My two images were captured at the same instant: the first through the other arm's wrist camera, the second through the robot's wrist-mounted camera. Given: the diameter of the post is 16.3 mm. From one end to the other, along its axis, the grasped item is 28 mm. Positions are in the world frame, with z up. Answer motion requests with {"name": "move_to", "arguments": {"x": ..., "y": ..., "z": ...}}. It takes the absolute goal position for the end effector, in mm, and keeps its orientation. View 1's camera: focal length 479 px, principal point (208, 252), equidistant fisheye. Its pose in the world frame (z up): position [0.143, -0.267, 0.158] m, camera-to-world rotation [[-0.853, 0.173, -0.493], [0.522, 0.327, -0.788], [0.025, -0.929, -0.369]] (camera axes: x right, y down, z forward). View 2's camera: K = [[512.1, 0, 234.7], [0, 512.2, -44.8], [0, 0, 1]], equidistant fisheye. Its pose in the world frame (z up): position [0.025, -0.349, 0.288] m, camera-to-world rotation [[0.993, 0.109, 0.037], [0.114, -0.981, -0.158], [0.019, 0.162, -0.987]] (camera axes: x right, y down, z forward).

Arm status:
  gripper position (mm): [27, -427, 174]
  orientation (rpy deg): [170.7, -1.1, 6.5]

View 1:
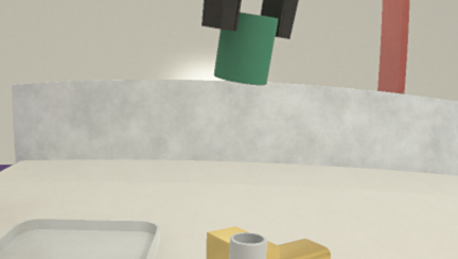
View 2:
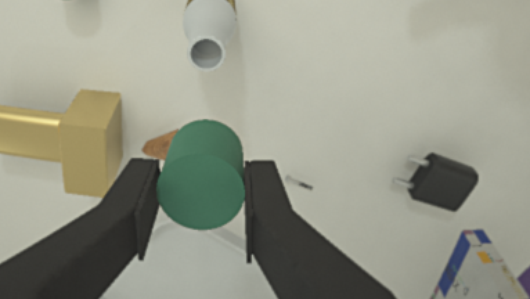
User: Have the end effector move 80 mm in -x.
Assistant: {"name": "move_to", "arguments": {"x": -53, "y": -427, "z": 174}}
